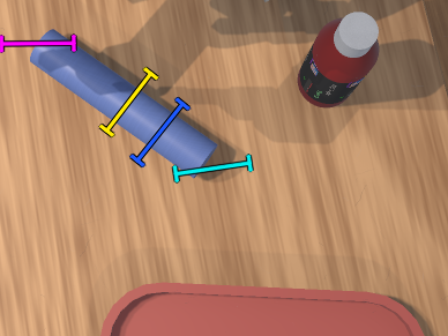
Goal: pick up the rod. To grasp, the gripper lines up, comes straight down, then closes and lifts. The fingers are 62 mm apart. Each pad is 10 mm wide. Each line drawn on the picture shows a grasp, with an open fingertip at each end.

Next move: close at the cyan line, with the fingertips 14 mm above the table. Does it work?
No.
